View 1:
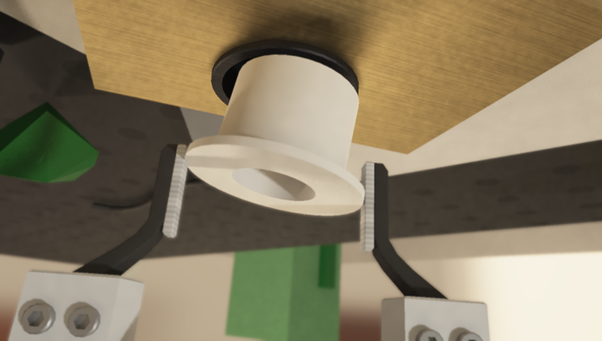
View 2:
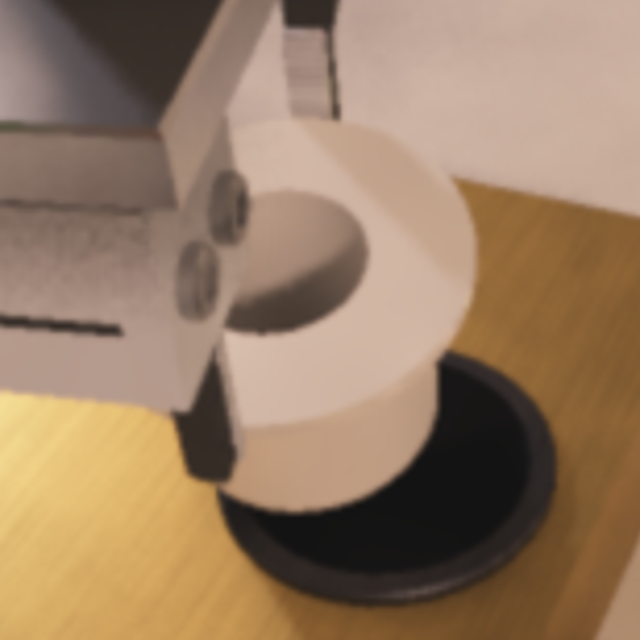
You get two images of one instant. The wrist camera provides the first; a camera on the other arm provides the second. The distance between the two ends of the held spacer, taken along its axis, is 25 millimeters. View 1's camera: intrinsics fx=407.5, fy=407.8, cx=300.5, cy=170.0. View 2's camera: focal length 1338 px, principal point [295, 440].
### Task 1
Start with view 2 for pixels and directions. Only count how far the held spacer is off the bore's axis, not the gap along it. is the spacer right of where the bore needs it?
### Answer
no
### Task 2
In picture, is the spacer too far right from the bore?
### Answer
No
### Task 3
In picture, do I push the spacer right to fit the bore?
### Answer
Yes
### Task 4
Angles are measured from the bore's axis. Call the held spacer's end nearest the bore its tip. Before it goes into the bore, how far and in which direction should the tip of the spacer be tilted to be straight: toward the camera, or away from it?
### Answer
9° toward the camera
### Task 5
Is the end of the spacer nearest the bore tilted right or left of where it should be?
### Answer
right
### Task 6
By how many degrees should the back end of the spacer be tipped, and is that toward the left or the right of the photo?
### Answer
2°, toward the right.
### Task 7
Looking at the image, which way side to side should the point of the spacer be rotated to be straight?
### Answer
Left
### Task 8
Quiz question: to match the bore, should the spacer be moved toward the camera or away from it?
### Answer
Toward it
